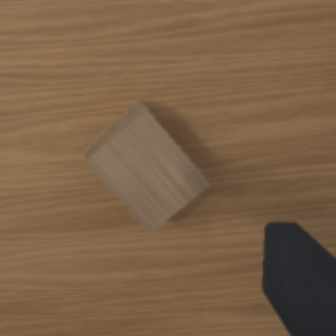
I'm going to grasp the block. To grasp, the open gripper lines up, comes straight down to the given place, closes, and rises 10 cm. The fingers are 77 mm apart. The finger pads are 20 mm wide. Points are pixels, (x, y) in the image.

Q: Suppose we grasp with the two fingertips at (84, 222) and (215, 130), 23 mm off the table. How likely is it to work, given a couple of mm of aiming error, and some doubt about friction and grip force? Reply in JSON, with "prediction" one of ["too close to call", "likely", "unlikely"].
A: {"prediction": "too close to call"}
